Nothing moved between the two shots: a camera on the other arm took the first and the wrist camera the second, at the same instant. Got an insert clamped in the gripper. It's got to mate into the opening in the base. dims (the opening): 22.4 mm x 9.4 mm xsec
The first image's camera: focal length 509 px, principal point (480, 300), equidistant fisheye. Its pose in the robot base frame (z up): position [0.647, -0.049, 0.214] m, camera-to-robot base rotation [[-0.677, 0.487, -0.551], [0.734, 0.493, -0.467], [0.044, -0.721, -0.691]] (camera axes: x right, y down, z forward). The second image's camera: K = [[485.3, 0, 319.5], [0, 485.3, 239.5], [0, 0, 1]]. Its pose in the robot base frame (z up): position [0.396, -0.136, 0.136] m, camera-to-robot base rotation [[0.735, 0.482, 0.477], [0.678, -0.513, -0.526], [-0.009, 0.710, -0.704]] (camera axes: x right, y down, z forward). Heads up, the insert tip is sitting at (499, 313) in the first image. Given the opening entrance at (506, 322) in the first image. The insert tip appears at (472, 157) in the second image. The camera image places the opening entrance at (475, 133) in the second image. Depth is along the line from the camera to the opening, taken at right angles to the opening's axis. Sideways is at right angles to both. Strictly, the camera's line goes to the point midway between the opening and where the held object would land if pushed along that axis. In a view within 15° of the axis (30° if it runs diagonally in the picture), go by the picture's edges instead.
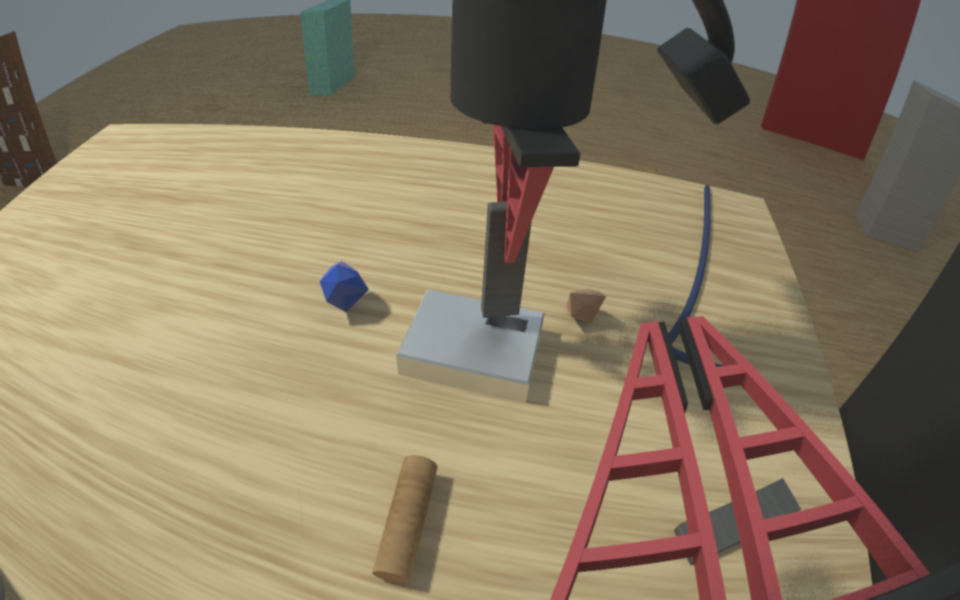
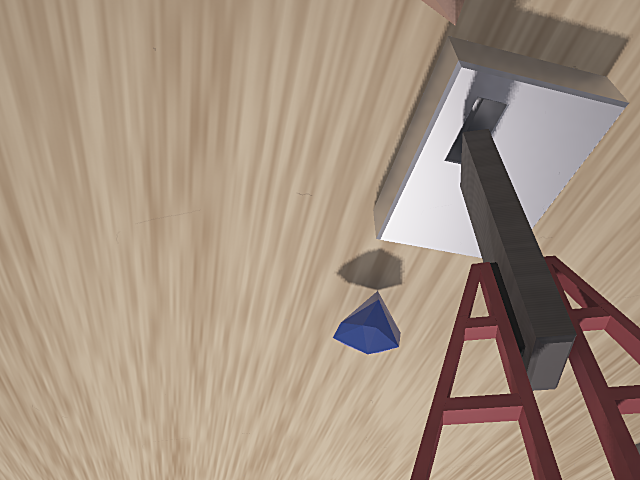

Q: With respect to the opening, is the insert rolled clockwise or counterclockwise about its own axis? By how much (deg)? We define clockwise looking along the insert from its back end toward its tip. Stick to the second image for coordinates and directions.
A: Counterclockwise, 23 degrees

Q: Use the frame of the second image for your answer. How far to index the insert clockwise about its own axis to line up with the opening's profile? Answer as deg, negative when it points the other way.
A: +23

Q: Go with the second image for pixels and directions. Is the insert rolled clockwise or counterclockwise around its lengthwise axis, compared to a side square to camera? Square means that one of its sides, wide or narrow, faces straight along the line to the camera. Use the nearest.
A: Clockwise

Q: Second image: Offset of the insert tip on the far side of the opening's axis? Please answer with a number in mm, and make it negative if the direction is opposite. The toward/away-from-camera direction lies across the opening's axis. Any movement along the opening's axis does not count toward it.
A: +3

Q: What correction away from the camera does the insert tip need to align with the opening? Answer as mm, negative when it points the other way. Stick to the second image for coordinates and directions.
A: -3

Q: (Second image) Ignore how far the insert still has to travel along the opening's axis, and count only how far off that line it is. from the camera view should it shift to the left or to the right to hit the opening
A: to the right

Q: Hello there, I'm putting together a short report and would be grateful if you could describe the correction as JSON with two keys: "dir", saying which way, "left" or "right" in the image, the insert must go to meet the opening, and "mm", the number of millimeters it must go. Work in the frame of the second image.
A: {"dir": "right", "mm": 3}
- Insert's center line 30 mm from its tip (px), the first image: (504, 271)
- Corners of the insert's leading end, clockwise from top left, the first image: (482, 311), (515, 308), (517, 315), (484, 317)
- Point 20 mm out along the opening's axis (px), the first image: (509, 296)
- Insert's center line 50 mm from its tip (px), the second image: (519, 285)
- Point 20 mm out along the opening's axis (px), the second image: (490, 174)
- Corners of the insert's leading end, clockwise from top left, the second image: (465, 132), (484, 130), (479, 179), (462, 182)
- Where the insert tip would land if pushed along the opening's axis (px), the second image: (468, 145)
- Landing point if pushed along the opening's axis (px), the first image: (499, 320)

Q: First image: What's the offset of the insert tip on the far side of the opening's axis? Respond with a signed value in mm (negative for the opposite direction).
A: +1
